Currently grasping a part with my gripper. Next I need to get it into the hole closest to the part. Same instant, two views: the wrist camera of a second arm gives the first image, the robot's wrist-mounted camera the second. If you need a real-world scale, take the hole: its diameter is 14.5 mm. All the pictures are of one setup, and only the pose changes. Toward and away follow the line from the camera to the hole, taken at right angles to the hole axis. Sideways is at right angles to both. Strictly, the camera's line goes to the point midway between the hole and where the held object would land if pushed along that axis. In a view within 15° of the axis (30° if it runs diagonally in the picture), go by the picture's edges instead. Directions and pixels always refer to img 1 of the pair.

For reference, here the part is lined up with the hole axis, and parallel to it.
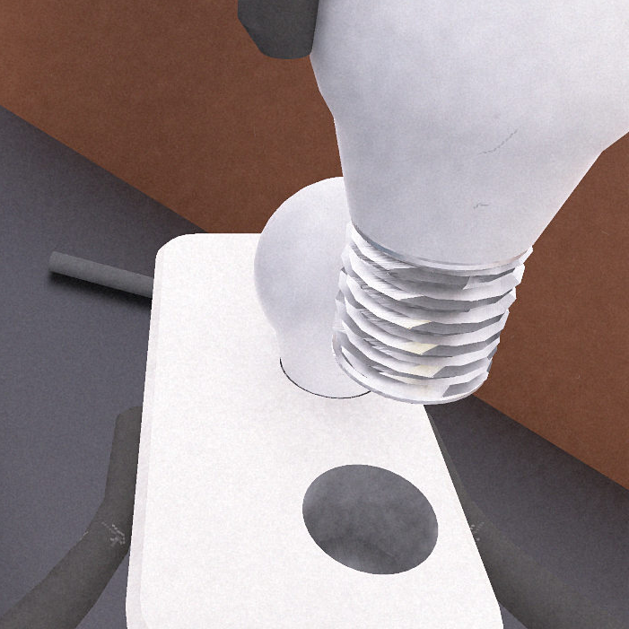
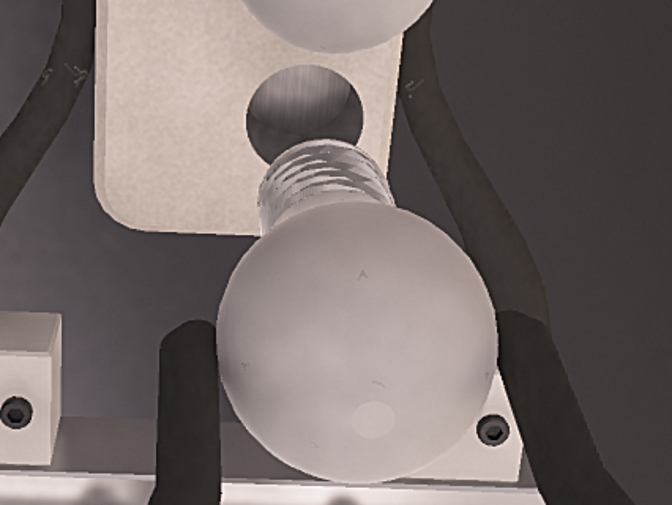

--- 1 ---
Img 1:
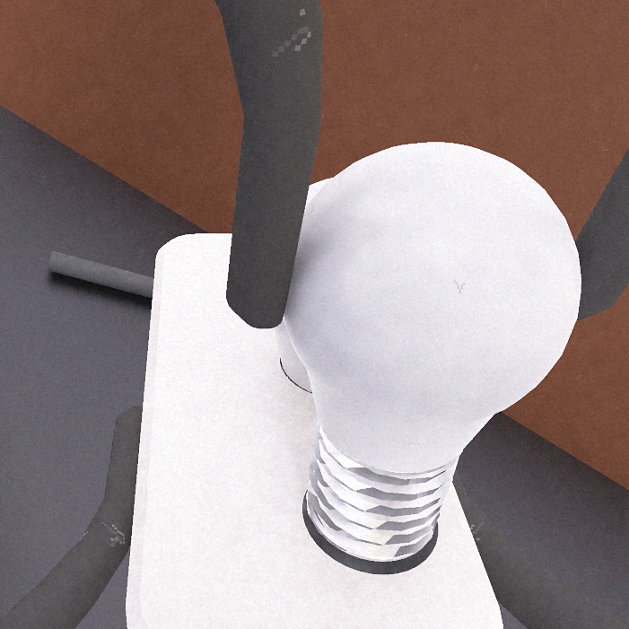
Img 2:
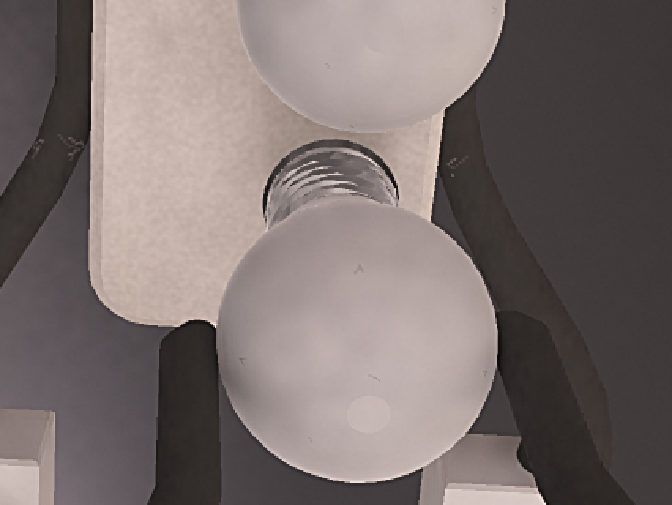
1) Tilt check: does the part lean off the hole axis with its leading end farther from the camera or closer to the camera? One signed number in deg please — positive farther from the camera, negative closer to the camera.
0.1
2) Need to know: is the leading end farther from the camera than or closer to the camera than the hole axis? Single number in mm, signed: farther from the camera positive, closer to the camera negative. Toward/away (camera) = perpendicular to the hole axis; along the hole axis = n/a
0.1
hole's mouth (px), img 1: [369, 515]
